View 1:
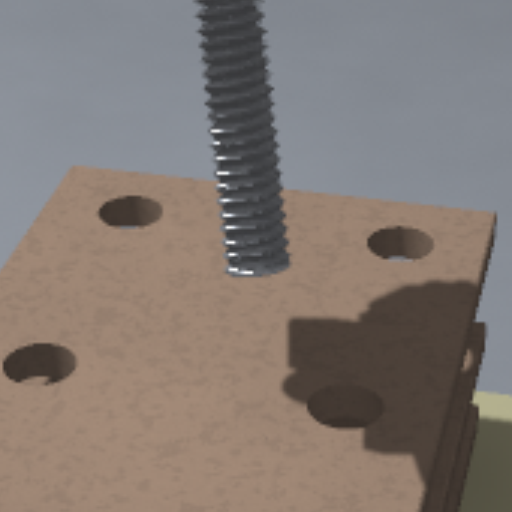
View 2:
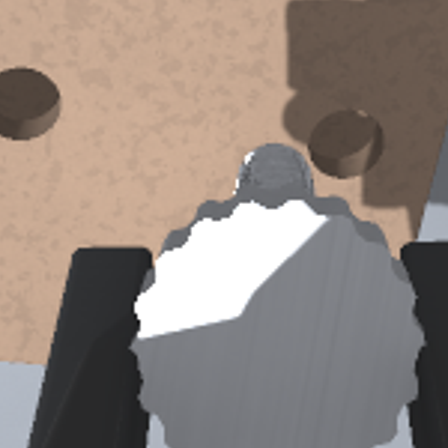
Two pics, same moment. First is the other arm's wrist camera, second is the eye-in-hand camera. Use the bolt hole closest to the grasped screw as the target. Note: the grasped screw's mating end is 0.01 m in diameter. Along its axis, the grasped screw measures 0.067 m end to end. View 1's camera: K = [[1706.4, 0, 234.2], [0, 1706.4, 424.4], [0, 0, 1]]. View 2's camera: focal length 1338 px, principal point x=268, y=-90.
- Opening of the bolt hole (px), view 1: x=345, y=406
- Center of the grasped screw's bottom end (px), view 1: x=258, y=269
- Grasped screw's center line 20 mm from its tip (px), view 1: x=243, y=131
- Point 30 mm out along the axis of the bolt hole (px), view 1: x=351, y=230
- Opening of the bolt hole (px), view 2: x=346, y=144
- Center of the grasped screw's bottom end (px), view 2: x=274, y=179
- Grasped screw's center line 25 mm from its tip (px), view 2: x=275, y=224
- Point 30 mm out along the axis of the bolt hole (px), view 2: x=387, y=257
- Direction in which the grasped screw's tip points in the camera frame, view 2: [0.00, 0.00, 1.00]
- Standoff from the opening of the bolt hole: 19.6 mm
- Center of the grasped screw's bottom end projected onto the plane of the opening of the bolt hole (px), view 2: x=257, y=111
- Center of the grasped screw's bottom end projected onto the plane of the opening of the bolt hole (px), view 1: x=258, y=380
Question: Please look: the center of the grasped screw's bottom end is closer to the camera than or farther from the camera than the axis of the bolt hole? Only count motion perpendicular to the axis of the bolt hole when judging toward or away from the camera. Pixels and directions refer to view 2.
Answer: Closer
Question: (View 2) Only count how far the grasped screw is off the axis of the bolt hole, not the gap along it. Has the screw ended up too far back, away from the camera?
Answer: No
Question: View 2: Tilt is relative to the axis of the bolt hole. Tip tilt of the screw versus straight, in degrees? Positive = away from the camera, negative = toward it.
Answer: +19°
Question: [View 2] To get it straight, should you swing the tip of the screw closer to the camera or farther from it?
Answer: closer
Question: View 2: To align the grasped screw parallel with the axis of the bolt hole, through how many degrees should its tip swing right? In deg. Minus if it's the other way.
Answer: -1
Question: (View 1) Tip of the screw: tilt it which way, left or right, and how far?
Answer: 6° to the left
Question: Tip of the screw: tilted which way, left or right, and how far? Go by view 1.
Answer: 6° to the right
